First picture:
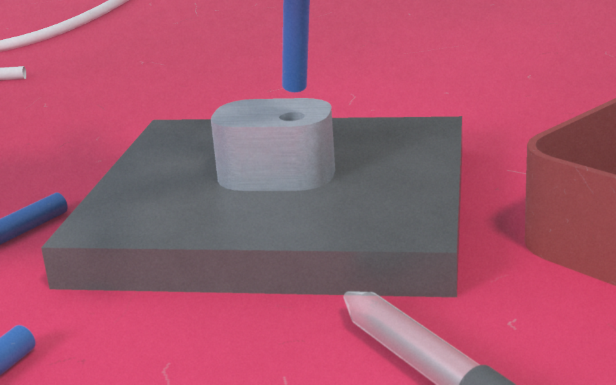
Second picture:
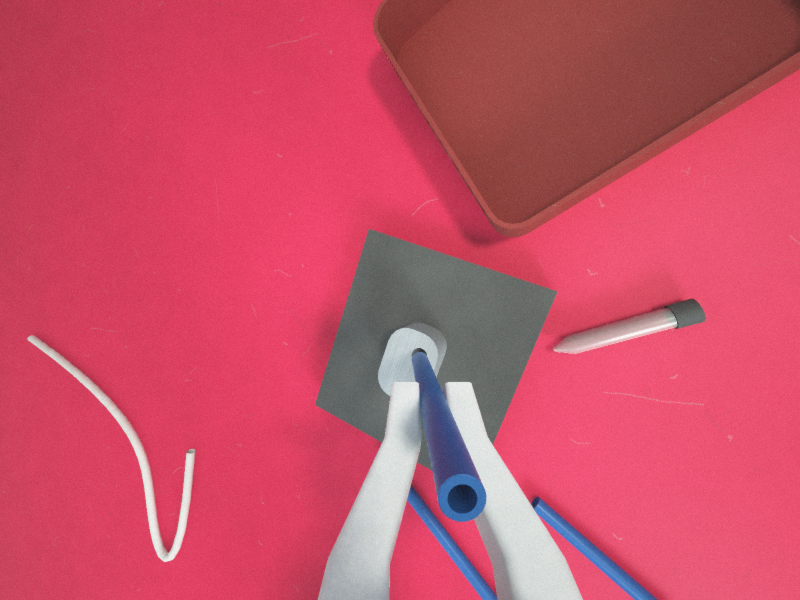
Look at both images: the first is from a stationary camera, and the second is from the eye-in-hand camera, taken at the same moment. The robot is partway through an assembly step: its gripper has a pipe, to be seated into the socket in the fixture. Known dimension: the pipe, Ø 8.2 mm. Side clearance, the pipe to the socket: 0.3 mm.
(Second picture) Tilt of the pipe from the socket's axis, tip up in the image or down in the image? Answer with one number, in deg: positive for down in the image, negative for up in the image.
2

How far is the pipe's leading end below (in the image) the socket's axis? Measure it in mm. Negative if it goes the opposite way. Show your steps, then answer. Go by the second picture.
Tip at (419, 360), socket at (419, 356)
Gap along the axis ≈ 12.2 mm
Pushed straight in, it lands at (426, 354)
Its miss has a component of 2.0 px up in the image
Scale that way ≈ 1.85 px/mm
Offset = 2.0 / 1.85 = 1.1 mm
=> -1.1

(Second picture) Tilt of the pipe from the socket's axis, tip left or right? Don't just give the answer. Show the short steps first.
Tip at (419, 360)
50 mm back along its center line: (429, 392)
If it were straight, that would be at (380, 393)
The difference has a component of 47.2 px right
At about 2.76 px/mm, that's 47.2 / 2.76 = 17.1 mm
Its back end leans asin(17.1 / 50) = 20° that way, so its tip points left
=> Left
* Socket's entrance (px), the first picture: (292, 116)
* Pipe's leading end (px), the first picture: (294, 84)
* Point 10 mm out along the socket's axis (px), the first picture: (289, 88)
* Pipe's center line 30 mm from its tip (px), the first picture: (296, 6)
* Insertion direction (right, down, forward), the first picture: [0.07, 0.91, 0.40]
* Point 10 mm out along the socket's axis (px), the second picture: (413, 360)
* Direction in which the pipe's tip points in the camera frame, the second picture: [0.00, -0.02, 1.00]
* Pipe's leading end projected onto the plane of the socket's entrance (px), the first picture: (297, 119)
